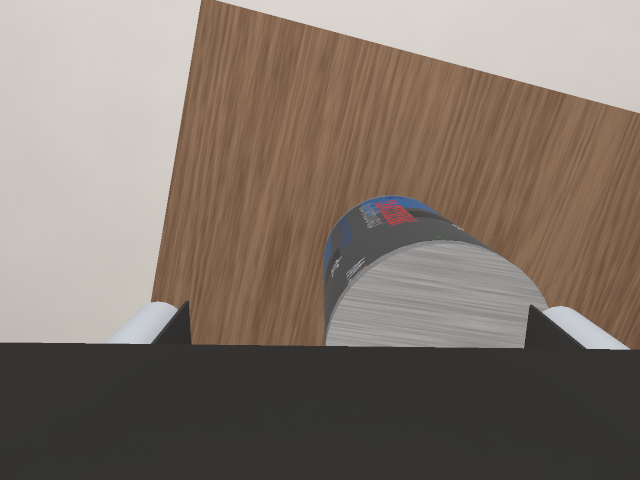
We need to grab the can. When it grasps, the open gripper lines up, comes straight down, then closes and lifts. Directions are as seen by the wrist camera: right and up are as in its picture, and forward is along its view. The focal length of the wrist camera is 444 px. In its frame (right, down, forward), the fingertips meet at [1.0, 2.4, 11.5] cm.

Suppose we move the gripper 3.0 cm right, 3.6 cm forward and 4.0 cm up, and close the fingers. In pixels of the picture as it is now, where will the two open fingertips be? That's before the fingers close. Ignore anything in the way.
[308, 192] and [563, 194]

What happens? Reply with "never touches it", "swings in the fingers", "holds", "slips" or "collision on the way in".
never touches it
